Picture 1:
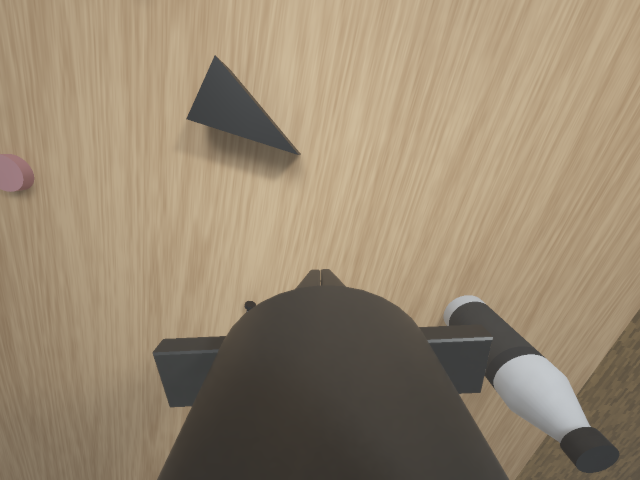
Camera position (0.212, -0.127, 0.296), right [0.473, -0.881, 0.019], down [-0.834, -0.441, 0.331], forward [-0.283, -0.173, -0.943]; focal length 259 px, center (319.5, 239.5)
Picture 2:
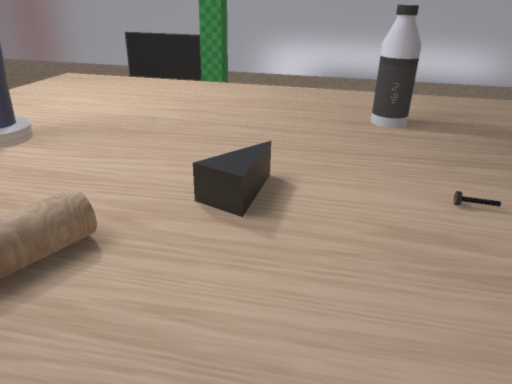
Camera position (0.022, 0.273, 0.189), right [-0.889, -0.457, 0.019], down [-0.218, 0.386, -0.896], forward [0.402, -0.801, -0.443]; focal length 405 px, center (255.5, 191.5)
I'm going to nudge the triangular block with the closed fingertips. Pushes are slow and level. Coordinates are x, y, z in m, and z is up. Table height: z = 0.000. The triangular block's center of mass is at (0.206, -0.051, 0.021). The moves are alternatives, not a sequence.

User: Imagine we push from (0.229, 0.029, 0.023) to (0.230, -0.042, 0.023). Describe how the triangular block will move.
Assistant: It slides, and turns clockwise by about 25° (seen from above).

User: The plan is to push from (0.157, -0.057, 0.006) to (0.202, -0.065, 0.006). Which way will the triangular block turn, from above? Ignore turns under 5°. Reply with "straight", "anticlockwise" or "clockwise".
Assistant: anticlockwise

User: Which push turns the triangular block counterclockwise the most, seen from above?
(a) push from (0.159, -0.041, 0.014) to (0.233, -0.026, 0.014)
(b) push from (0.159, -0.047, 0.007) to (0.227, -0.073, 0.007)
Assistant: (b)

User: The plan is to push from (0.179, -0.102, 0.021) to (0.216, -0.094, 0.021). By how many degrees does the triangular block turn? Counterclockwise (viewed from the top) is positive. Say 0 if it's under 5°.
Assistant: 30
